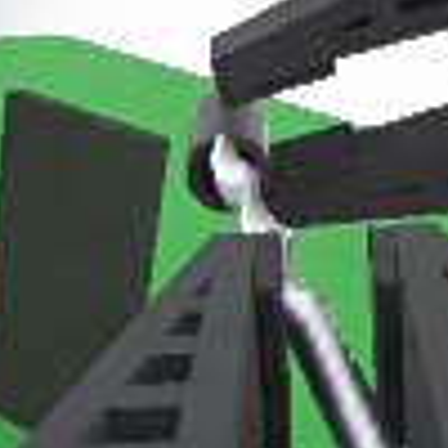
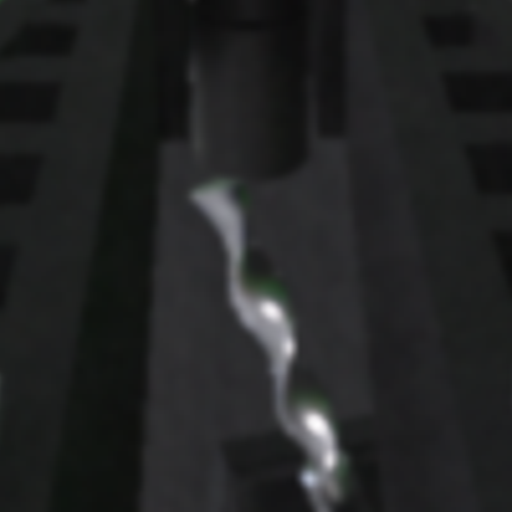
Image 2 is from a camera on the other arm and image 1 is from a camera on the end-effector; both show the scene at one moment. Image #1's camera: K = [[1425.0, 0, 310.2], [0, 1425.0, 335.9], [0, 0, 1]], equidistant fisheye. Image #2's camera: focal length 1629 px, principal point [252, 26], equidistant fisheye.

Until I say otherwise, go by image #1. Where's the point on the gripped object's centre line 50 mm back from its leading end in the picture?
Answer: [355, 421]
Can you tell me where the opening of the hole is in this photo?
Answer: [228, 173]
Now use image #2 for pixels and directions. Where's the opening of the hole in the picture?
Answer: [252, 157]
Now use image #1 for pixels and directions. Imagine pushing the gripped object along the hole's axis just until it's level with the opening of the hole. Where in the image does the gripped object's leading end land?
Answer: [226, 146]
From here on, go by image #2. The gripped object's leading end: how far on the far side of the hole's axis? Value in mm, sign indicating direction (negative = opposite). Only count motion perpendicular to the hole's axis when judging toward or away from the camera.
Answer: -1
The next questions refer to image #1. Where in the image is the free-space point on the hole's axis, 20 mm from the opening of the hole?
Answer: [226, 225]
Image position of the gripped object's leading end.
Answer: [226, 152]
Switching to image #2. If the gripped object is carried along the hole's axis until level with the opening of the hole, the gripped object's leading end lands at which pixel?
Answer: [217, 162]
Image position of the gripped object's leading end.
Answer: [217, 186]
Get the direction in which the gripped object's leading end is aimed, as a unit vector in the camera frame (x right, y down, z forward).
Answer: [-0.33, -0.91, -0.26]
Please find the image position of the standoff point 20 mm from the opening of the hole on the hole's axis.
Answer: [256, 330]
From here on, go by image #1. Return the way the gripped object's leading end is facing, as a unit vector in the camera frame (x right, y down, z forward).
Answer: [-0.28, -0.60, 0.75]
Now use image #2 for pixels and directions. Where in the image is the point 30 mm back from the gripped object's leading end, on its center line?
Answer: [318, 446]
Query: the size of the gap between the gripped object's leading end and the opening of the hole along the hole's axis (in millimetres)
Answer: 3 mm
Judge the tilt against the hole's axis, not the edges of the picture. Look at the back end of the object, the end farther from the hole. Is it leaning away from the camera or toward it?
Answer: Toward it
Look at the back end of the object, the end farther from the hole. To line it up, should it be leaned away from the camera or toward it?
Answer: Away
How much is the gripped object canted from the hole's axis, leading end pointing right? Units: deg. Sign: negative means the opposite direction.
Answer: -18
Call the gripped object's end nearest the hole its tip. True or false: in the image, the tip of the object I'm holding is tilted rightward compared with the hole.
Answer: False
